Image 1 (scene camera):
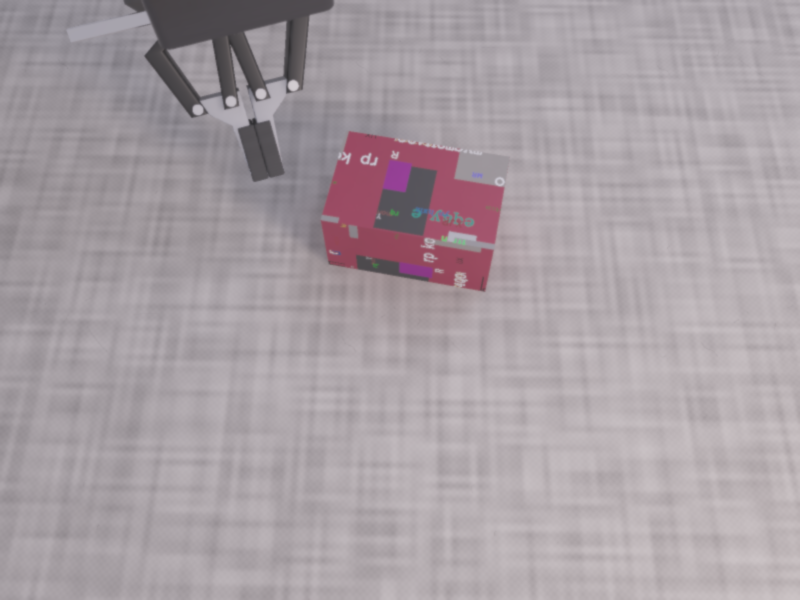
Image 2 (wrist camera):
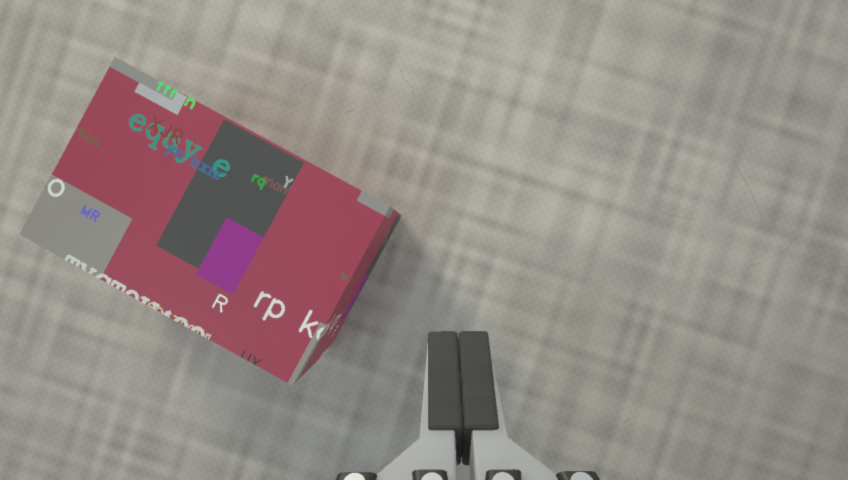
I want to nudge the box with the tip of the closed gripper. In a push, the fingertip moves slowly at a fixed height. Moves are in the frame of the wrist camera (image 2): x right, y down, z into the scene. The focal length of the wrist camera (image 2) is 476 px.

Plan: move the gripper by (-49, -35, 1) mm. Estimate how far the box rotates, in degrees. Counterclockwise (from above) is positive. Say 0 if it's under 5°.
13

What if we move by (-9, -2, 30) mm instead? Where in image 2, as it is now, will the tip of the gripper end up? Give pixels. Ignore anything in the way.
(423, 324)

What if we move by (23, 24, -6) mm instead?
(550, 451)

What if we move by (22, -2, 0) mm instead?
(538, 344)

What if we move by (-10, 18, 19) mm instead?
(420, 397)

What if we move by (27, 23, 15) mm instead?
(544, 418)

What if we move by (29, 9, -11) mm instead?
(579, 399)

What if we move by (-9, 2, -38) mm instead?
(423, 410)
